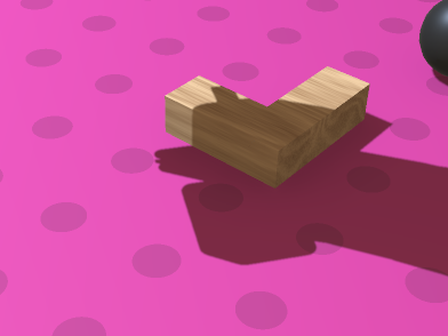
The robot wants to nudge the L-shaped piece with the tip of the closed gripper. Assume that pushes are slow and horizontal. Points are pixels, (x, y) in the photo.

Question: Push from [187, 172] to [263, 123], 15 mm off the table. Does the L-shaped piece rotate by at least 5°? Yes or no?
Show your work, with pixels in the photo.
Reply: In the photo, it goes mostly right.
The center of mass is at [271, 122].
The push's line passes through the center of mass.
Pushing right, through the center of mass, slides it with almost no turn.
Answer: No
